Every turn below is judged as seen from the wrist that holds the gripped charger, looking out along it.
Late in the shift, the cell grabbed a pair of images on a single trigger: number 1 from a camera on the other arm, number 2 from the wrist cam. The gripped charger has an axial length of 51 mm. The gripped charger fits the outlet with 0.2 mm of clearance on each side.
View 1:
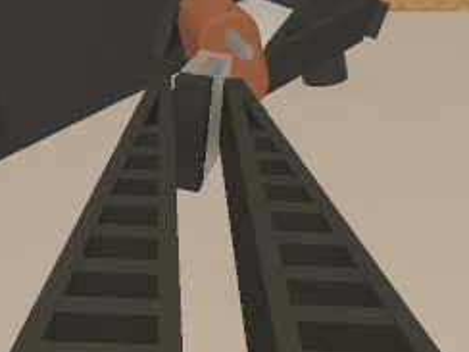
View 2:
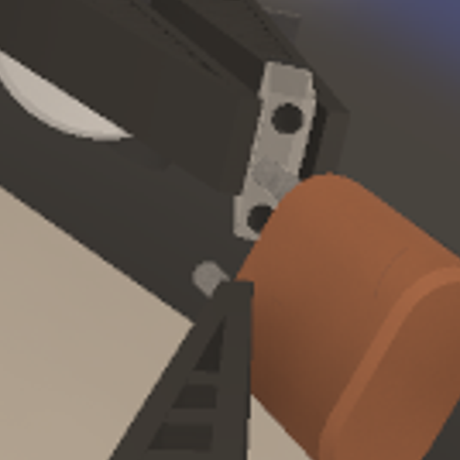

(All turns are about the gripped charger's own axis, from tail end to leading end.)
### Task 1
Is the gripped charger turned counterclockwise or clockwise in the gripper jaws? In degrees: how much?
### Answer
Clockwise, 31.9°
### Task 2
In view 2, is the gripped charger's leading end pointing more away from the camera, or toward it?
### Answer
Away
